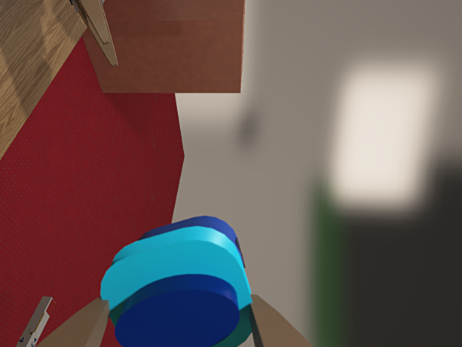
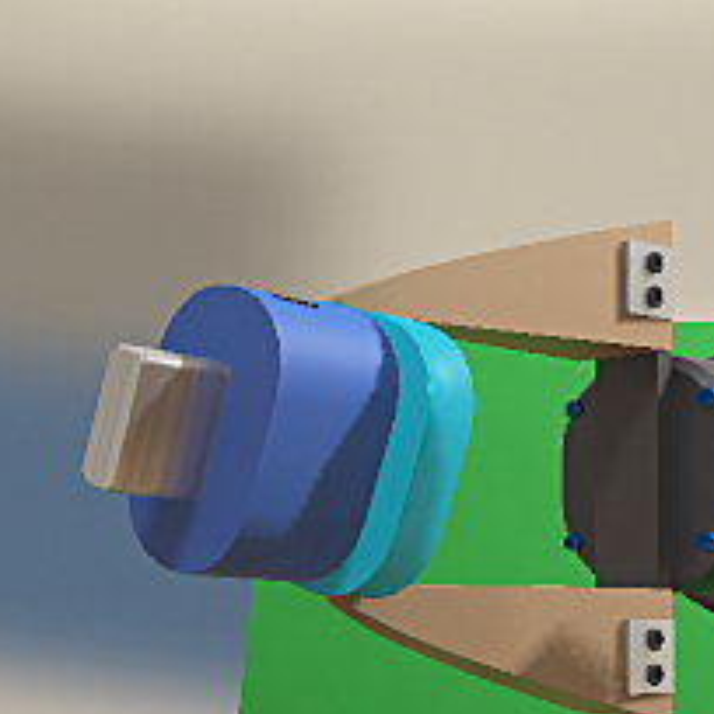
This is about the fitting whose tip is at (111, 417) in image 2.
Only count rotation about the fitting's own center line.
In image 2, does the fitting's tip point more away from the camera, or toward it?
toward

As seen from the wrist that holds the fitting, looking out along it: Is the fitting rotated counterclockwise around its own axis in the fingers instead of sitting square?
yes
